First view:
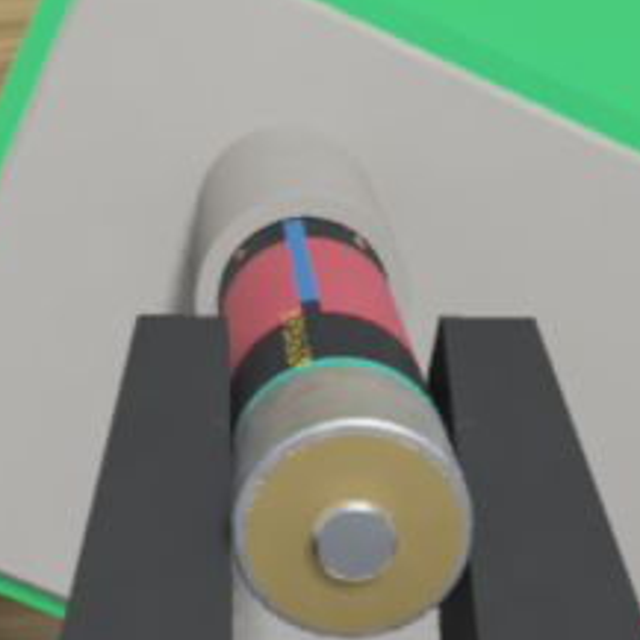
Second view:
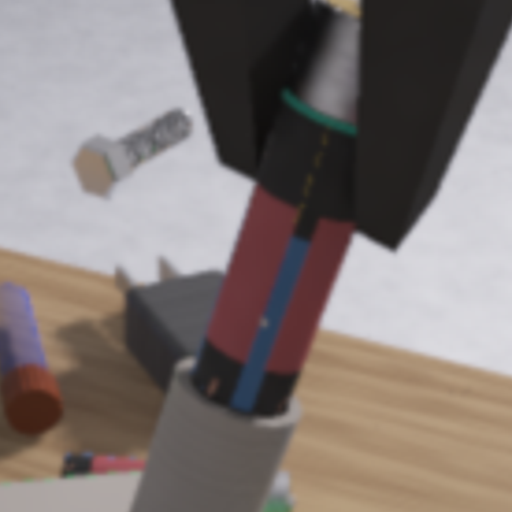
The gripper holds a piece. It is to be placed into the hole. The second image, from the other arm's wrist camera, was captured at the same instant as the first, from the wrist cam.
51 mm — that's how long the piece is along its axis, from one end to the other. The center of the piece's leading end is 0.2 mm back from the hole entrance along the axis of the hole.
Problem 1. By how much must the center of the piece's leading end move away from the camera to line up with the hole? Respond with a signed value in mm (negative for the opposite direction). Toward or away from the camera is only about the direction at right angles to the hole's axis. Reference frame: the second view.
-0.1
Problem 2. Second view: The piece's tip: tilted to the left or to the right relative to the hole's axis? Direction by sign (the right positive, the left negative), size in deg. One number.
0.1
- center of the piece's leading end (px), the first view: [303, 299]
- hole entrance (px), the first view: [303, 300]
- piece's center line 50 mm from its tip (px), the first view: [353, 535]
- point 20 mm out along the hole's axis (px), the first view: [319, 374]
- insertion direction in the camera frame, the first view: [0.01, -0.36, 0.93]
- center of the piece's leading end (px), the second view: [240, 389]
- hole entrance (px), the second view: [239, 390]
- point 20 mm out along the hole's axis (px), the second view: [288, 255]
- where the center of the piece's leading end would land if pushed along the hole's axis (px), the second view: [239, 390]
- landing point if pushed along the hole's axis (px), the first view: [303, 299]
